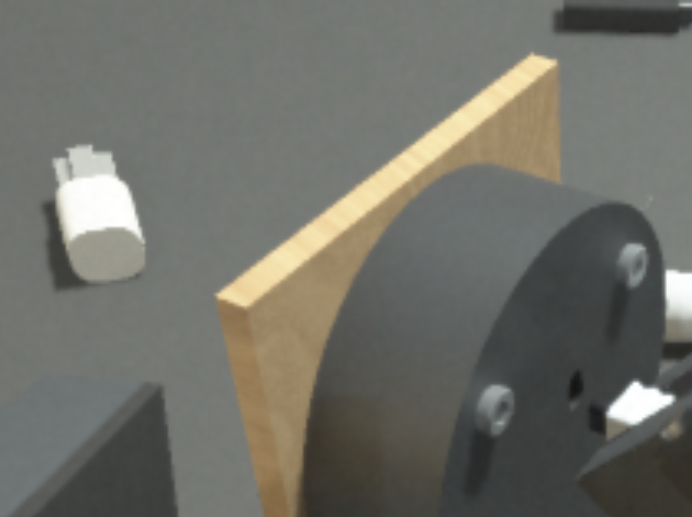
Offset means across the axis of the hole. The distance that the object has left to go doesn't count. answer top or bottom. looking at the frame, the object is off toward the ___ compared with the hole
bottom
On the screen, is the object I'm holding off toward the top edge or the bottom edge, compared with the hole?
bottom
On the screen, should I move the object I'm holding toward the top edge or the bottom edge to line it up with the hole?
top
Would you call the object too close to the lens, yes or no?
Yes
